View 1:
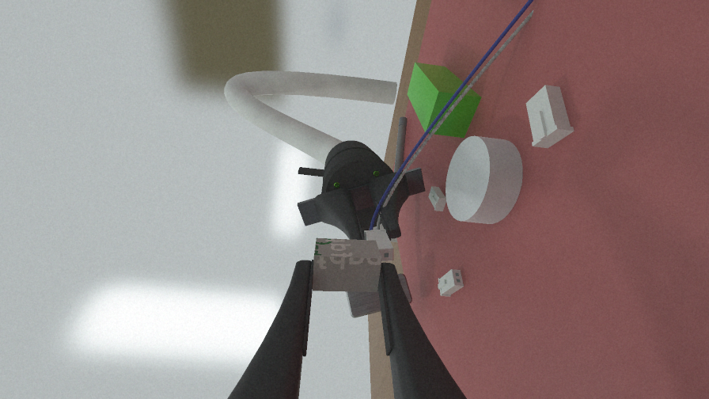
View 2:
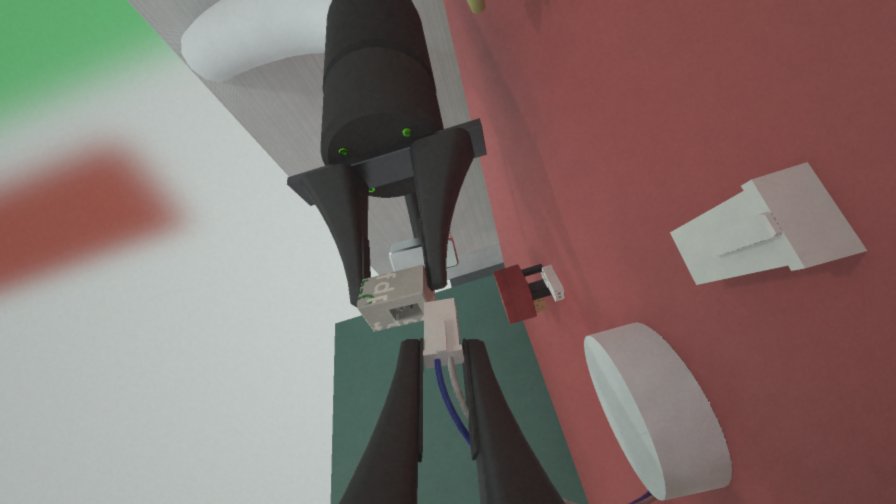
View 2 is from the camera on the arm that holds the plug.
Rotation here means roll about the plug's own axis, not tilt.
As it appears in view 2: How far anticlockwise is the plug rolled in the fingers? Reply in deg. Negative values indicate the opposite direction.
13
